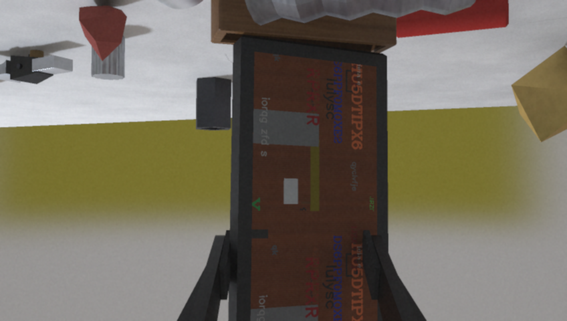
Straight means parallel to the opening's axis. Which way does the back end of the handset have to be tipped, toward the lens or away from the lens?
Away from the lens

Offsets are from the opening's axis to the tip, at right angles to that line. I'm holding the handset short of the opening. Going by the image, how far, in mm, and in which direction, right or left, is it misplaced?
2.5 mm, right
